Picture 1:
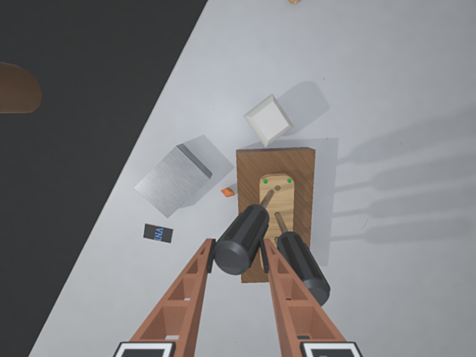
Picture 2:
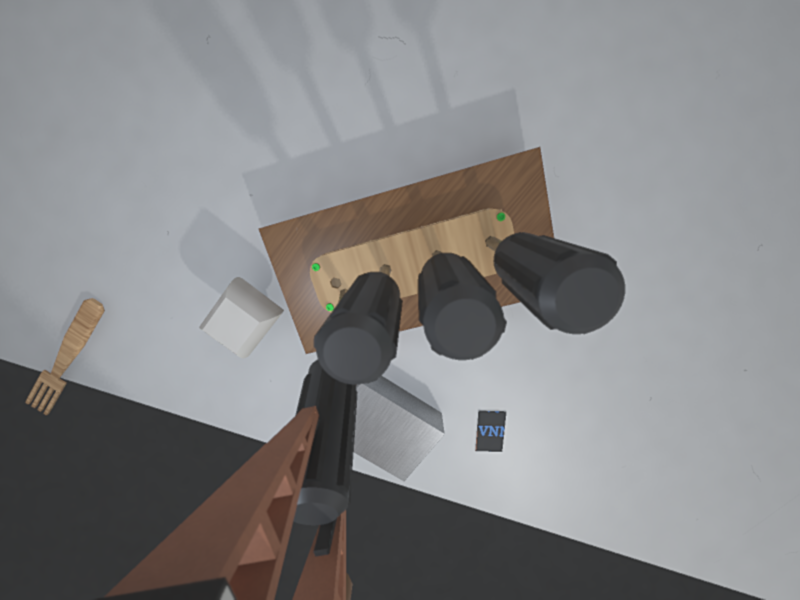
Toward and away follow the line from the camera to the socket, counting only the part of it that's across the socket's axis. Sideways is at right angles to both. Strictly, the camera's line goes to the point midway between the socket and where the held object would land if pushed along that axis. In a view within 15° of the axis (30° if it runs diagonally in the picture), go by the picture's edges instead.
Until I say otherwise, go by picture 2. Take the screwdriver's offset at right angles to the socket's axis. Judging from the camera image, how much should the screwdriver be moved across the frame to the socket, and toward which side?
6 mm toward the left
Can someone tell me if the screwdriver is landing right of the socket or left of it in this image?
It's landing right of it.
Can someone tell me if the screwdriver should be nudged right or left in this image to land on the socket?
It should be nudged left.
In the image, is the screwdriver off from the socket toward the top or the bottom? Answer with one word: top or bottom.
bottom
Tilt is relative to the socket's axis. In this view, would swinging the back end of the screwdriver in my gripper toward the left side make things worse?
No
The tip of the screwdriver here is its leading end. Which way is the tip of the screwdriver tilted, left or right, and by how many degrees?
Left, 5 degrees
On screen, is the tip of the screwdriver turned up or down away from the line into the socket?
up
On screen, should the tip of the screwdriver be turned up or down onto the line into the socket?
down
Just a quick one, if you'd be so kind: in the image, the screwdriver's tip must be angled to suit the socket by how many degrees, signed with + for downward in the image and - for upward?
+19°
